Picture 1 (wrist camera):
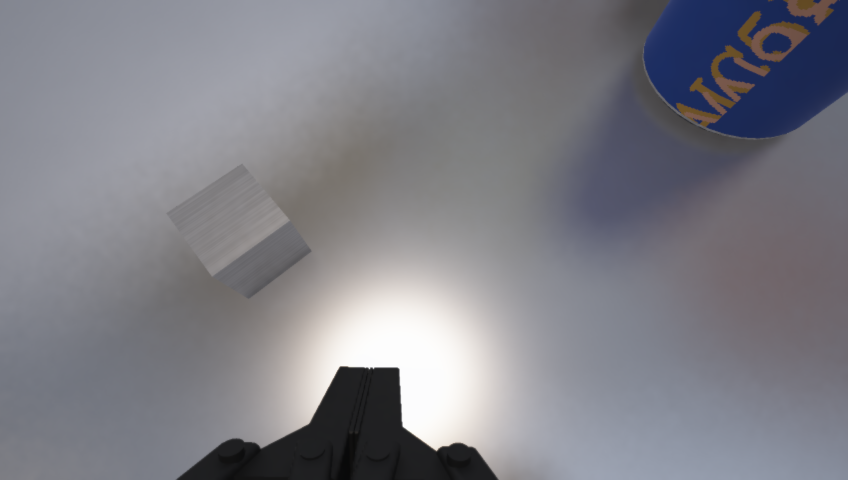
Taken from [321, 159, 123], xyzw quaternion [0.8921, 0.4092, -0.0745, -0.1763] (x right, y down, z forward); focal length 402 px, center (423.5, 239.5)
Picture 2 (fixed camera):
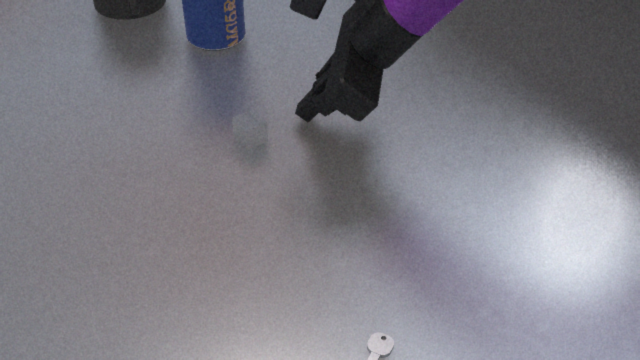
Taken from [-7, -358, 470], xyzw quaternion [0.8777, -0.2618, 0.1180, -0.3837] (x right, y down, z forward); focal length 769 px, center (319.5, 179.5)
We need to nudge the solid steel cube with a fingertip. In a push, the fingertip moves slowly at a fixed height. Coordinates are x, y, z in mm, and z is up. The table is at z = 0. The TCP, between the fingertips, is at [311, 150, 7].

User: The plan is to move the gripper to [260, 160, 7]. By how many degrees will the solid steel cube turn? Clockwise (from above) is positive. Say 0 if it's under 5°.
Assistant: -32
